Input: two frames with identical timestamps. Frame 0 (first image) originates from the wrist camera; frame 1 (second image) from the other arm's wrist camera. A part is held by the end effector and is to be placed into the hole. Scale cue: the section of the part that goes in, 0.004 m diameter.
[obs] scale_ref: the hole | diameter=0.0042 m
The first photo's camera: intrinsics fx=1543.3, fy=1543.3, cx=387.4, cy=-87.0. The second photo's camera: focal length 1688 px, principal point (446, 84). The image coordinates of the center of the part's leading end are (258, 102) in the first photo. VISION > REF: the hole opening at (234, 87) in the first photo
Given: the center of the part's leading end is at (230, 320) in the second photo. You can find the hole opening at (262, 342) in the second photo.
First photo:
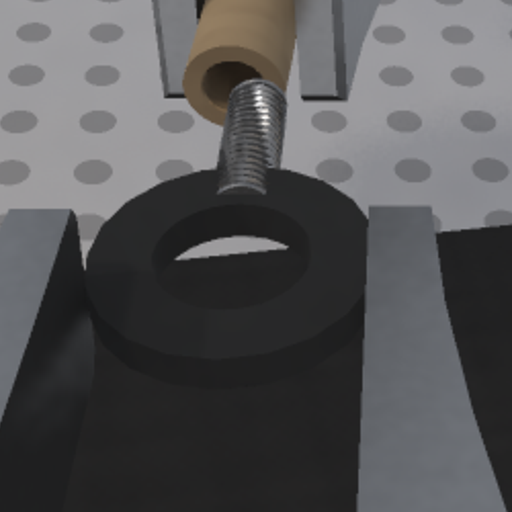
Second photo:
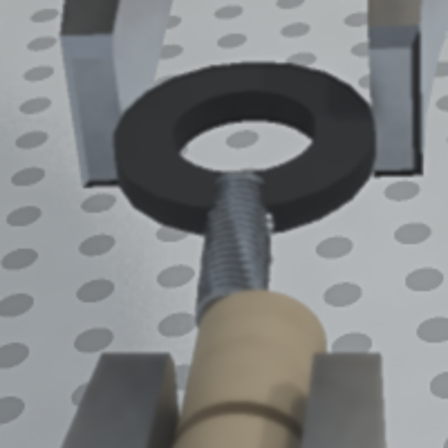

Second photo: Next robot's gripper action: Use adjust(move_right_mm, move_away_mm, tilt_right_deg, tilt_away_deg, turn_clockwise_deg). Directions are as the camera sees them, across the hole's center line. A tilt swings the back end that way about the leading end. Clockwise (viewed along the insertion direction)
adjust(1.9, -0.2, 4, 3, 0)
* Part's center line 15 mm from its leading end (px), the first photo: (236, 251)
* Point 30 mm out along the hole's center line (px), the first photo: (145, 451)
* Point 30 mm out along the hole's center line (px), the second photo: (305, 72)
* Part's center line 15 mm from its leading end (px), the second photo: (244, 161)
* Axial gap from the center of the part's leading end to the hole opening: 1.7 mm
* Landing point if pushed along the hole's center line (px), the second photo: (226, 340)
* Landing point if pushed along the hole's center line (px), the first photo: (261, 86)
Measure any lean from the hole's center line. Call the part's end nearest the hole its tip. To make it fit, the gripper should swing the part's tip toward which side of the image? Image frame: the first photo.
Right
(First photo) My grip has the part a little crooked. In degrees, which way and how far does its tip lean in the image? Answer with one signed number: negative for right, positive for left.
2°
